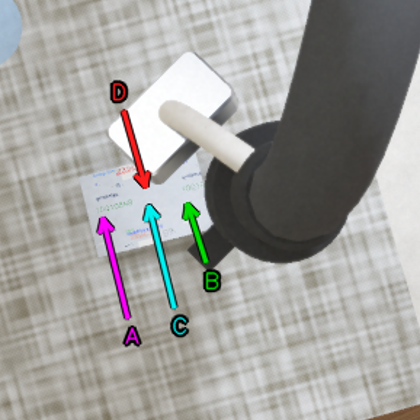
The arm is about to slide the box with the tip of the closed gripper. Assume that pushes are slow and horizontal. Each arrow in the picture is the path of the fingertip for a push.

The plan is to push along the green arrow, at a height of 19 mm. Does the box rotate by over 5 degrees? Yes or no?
Yes
